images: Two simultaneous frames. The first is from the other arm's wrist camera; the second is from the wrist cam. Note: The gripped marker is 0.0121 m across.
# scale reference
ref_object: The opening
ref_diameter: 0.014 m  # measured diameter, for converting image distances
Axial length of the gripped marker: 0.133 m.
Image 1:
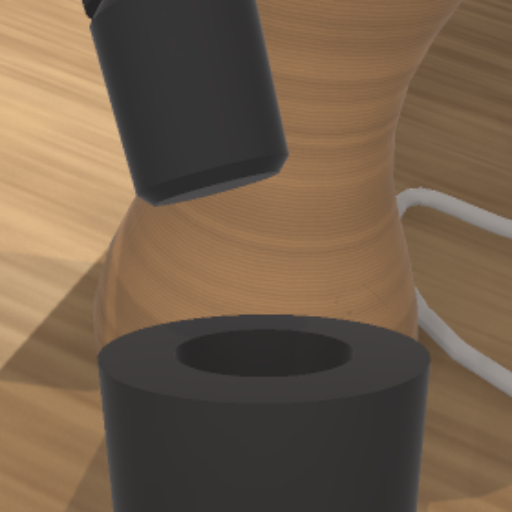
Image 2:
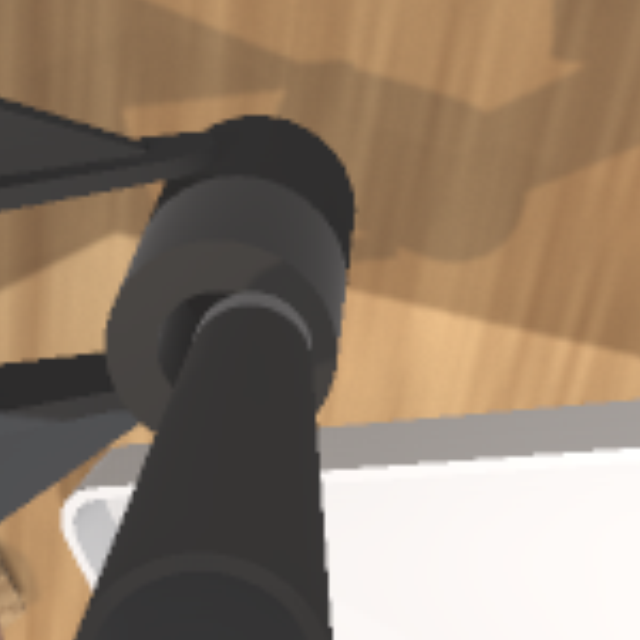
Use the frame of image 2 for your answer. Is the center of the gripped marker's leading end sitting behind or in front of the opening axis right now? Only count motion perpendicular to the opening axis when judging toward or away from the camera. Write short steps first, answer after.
Image 2: leading end at (252, 350), opening at (220, 351)
Image 1: leading end at (215, 189), opening at (264, 350)
Let g be the gap along the axis, d the offset away from image 2's camera, and s the offset to the right in image 2
s ≈ 3.3 mm
In image 2 it looks -1.0 mm out along the axis: 0.4 g + 0.92 d - 0.02 s = -1.0
In image 1 it looks 12.1 mm out along the axis: 0.97 g - 0.12 d + 0.23 s = 12.1
Solving: g = 11.0 mm, d = -5.8 mm
Answer: In front
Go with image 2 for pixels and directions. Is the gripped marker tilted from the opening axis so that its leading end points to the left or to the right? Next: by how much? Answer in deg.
0 degrees
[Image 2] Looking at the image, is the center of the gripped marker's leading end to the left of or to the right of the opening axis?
Right
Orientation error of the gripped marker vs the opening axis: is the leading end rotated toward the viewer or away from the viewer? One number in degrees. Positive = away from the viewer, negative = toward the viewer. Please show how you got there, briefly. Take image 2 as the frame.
If it were straight, the gripped marker would be seen about 23° from end-on
It's seen about 8° from end-on
Its tail end leans 23 - 8 = 15° toward the viewer, so its leading end points away from the viewer
Answer: 15
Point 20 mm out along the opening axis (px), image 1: (262, 49)
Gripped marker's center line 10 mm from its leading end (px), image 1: (180, 44)
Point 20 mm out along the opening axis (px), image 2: (199, 429)
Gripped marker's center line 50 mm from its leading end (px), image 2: (238, 438)
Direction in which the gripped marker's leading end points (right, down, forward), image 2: [0.02, -0.18, 0.98]
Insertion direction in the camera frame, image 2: [0.09, -0.42, 0.90]
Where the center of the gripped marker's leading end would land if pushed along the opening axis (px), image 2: (261, 310)
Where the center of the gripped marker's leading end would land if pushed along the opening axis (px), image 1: (220, 333)
